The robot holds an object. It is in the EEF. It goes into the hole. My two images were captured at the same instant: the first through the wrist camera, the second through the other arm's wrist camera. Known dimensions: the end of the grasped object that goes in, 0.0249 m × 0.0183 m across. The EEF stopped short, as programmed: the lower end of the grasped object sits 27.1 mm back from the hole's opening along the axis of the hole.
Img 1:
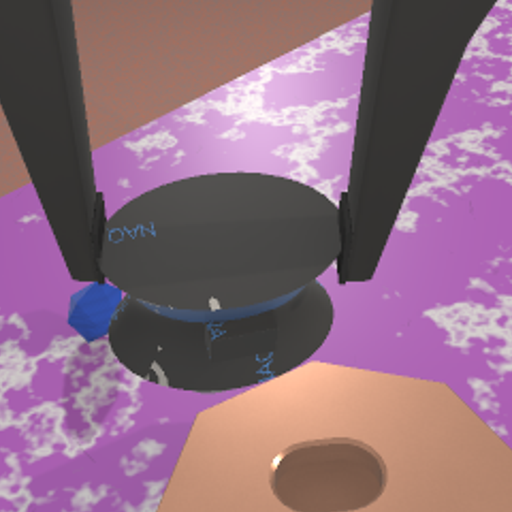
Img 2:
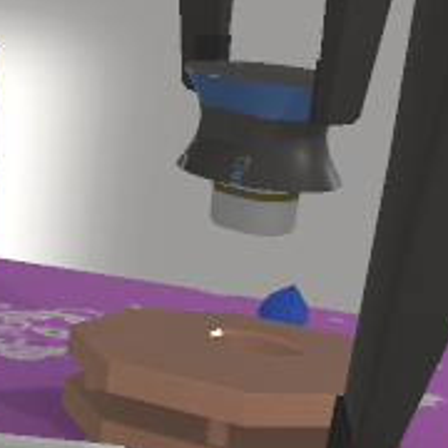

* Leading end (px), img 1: (221, 359)
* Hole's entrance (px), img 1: (328, 474)
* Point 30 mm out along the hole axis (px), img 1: (327, 388)
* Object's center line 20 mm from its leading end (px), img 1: (221, 302)
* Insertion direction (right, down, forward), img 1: [0.08, 0.77, 0.64]
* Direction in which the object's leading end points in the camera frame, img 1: [0.00, 0.68, 0.73]
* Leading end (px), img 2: (252, 224)
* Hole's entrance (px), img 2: (256, 342)
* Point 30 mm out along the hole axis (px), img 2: (275, 228)
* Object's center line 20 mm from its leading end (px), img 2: (259, 151)
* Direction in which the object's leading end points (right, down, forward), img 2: [-0.05, 0.88, 0.47]
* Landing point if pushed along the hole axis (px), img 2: (237, 320)
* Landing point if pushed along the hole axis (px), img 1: (230, 435)
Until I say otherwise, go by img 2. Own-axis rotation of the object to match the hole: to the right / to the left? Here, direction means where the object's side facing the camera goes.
Left
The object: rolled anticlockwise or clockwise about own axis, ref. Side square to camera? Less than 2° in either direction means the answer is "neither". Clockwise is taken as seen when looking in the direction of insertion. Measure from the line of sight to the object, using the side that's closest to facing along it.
Clockwise
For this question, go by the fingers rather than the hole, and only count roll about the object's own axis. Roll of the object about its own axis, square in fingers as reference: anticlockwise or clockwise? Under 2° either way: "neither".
Anticlockwise
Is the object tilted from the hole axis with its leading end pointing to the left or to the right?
Right
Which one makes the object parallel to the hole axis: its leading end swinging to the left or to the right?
Left
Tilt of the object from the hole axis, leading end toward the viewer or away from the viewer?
Away
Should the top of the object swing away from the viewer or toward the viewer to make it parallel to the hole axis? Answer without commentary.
Away
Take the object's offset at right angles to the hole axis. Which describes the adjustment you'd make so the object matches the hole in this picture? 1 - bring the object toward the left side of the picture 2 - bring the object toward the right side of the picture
2
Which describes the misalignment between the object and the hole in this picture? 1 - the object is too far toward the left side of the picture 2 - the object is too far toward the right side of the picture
1
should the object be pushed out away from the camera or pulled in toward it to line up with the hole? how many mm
pulled in toward the camera, 25.6 mm
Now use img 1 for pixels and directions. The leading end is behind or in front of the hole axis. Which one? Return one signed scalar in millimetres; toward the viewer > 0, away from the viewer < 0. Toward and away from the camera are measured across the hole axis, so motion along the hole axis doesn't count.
-13.0
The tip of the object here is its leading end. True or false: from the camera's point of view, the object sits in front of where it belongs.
False
